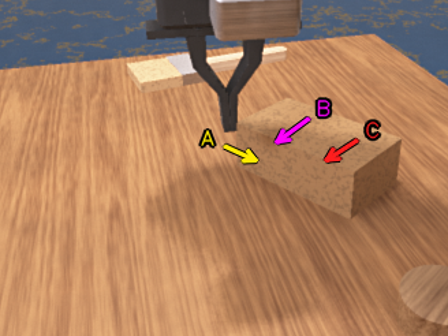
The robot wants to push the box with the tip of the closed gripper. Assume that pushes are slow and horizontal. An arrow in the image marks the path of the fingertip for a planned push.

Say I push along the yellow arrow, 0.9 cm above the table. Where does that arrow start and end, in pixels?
From (225, 146) to (255, 160)

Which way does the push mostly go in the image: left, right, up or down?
right

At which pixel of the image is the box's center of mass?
(316, 152)

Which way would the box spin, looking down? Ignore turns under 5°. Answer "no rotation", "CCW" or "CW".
CCW
